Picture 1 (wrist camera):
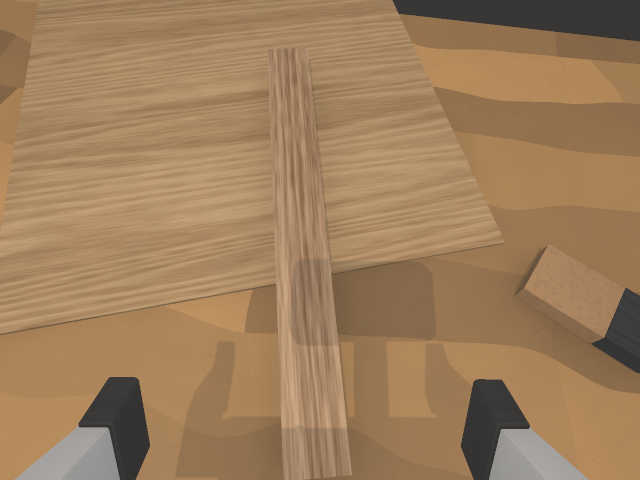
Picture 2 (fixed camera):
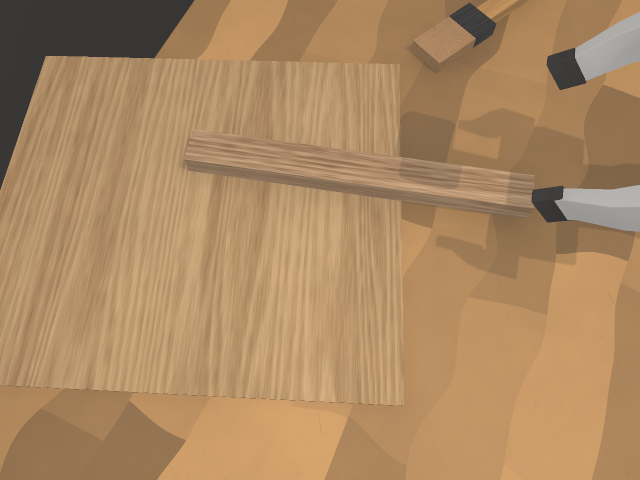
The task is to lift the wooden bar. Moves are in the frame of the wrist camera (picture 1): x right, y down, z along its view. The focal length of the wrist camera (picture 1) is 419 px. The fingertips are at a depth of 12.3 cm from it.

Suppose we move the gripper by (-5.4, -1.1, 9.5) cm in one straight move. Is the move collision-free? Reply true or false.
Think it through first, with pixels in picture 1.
Path of the gripper's tip: (307, 413) to (208, 317)
Height above the table: 9.2 cm to 1.1 cm
After 8.8 cm, a finger hits the wooden bar at (321, 353).
Answer: false

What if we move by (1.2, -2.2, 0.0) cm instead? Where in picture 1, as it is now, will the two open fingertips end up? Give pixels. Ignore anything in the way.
(188, 337) and (508, 339)
